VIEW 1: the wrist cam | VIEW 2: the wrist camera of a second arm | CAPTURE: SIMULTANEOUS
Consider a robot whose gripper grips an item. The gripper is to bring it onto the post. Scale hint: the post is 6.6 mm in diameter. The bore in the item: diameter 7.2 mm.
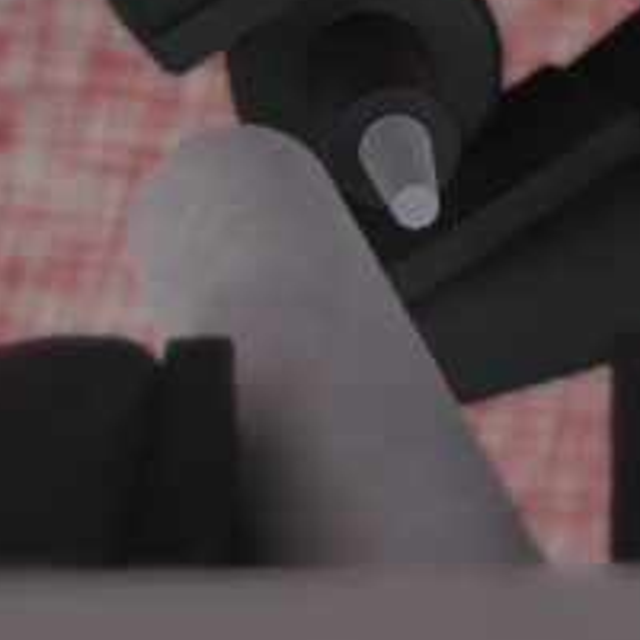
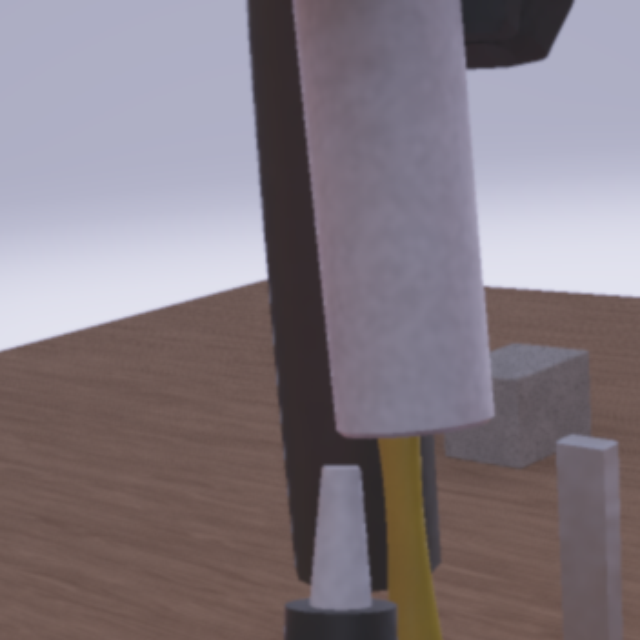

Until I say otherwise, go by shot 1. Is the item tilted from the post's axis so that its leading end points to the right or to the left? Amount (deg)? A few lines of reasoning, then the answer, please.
Leading end at (230,221)
20 mm back along its center line: (337,452)
If it were straight, that would be at (266,431)
The difference has a component of 63.1 px to the right
At about 28.88 px/mm, that's 63.1 / 28.88 = 2.2 mm
Its tail end leans asin(2.2 / 20) = 6° that way, so its leading end points to the left
Answer: 6° left
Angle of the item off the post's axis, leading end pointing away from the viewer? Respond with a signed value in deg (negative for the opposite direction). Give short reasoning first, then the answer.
Leading end at (230,221)
20 mm back along its center line: (337,452)
If it were straight, that would be at (266,431)
The difference has a component of 40.3 px away from the viewer
At about 25.9 px/mm, that's 40.3 / 25.9 = 1.6 mm
Its tail end leans asin(1.6 / 20) = 5° that way, so its leading end points toward the viewer
Answer: -5
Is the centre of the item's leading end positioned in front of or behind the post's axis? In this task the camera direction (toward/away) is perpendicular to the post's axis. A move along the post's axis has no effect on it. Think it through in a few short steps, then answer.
Shot 1: leading end at (230,221), post at (416,206)
Shot 2: leading end at (415,427), post at (341,467)
Let g be the gap along the axis, d the offset away from shot 1's camera, and s the offset to the right in shot 1
s ≈ -7.7 mm
In shot 1 it looks -2.0 mm out along the axis: 0.38 g + 0.92 d + 0.09 s = -2.0
In shot 2 it looks 2.3 mm out along the axis: 1.0 g + 0.01 d - 0.05 s = 2.3
Solving: g = 1.9 mm, d = -2.2 mm
Answer: in front
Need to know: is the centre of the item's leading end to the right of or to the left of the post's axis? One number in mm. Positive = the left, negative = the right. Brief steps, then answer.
Leading end at (230,221), post at (416,206)
Gap along the axis ≈ 1.9 mm
Pushed straight on, it lands at (228,205)
Its miss has a component of 181.4 px to the left
Scale that way ≈ 23.48 px/mm
Offset = 181.4 / 23.48 = 7.7 mm
Answer: 7.7
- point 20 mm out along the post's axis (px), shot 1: (487,407)
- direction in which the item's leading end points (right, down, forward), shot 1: [-0.24, -0.39, 0.89]
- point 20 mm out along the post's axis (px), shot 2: (342,74)
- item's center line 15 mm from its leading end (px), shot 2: (390,156)
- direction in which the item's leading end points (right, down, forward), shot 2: [0.10, 0.98, 0.19]
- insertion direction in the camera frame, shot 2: [0.00, 0.99, 0.11]
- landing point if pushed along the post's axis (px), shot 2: (415,460)
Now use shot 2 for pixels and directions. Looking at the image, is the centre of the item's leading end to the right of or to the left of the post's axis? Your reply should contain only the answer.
right
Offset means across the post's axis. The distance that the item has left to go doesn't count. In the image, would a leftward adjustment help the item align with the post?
Yes
